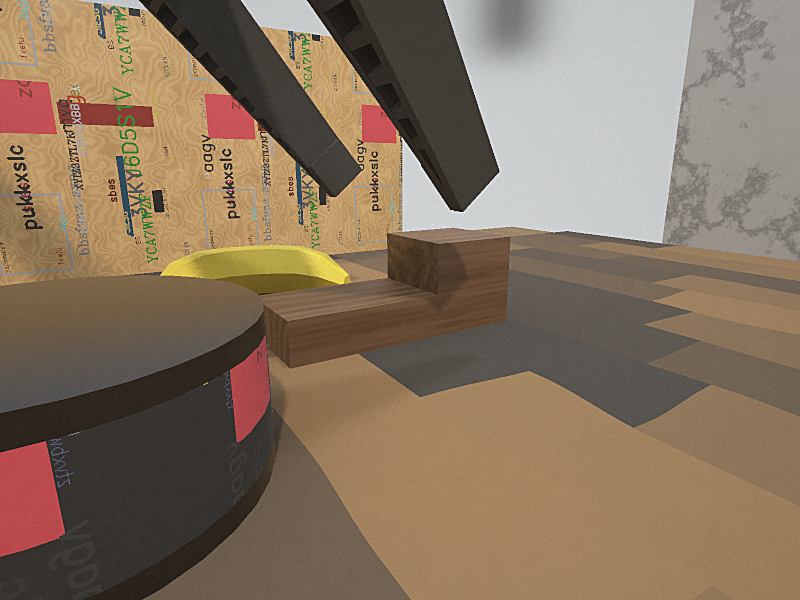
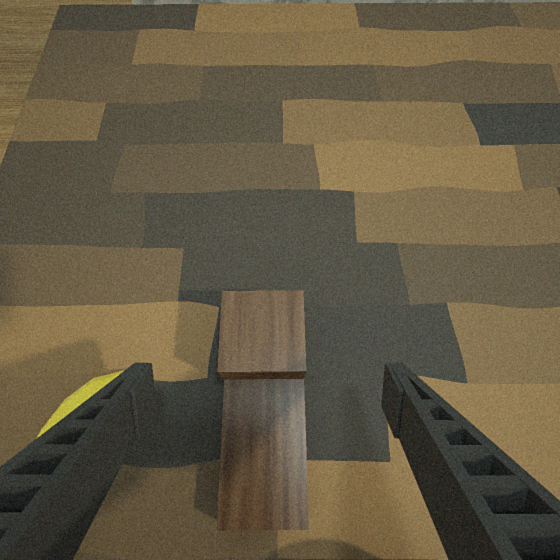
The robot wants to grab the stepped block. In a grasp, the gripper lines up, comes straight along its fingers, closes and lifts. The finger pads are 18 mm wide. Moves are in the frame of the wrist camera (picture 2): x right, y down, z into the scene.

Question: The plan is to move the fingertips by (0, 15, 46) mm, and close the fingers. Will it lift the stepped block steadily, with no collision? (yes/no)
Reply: yes

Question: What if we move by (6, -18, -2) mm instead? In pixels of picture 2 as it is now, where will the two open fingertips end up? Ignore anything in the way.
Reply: (168, 334) and (400, 334)
